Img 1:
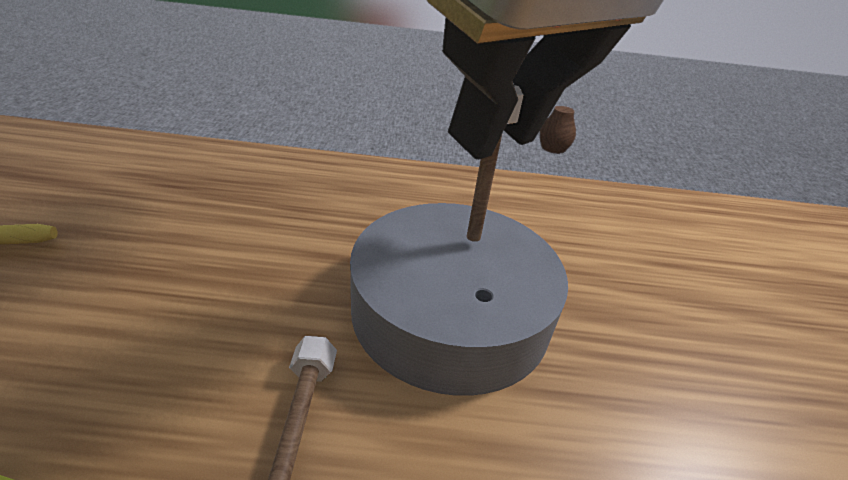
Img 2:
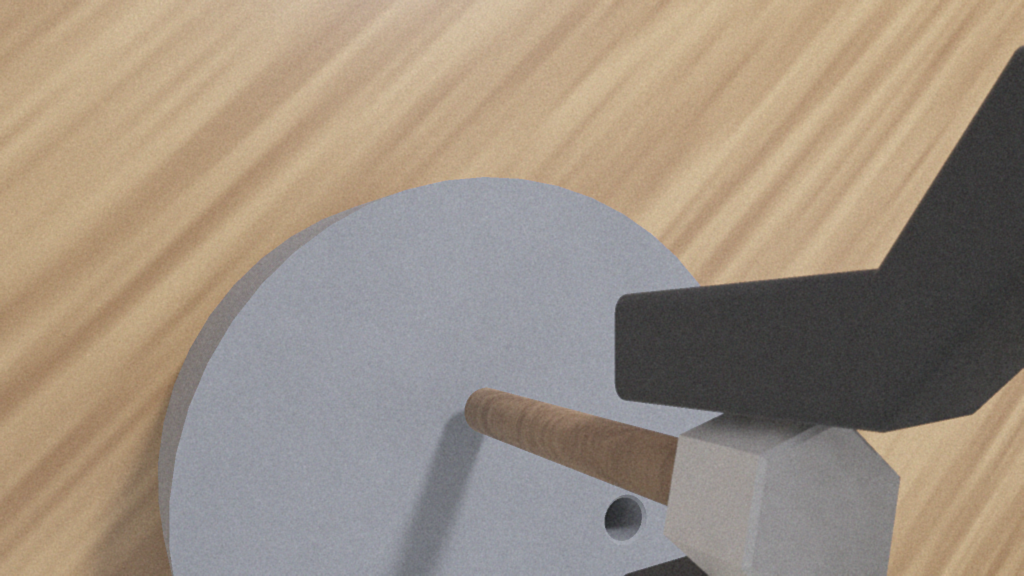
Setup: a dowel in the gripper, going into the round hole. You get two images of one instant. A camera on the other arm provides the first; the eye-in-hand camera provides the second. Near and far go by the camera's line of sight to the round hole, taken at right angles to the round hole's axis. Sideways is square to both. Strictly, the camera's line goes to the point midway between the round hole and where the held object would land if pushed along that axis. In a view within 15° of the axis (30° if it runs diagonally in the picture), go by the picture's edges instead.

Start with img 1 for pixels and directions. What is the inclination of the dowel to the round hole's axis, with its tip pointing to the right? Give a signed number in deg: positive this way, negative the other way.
0

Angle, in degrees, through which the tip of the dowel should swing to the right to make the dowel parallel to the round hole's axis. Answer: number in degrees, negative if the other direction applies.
0

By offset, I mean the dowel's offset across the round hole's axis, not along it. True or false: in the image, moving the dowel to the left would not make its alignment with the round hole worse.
False

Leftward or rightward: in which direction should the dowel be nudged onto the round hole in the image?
Rightward

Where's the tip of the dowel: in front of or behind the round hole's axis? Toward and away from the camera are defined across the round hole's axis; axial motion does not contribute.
Behind

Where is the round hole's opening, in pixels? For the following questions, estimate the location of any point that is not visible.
(483, 294)

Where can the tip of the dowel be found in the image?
(473, 237)

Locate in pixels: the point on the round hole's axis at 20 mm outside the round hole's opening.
(492, 258)

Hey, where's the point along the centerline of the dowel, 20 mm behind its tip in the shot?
(480, 201)

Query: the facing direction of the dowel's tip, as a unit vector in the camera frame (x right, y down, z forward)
[-0.09, 0.80, 0.60]

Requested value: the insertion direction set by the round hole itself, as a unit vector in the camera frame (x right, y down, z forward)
[-0.09, 0.80, 0.60]

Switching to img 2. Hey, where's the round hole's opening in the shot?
(625, 519)

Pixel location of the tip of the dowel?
(485, 410)

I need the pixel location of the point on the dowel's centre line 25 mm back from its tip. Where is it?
(561, 435)

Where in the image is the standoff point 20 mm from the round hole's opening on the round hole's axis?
(695, 551)

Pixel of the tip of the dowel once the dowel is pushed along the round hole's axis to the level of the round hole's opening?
(473, 406)

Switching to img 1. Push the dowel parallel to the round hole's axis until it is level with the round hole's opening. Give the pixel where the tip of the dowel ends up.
(472, 245)
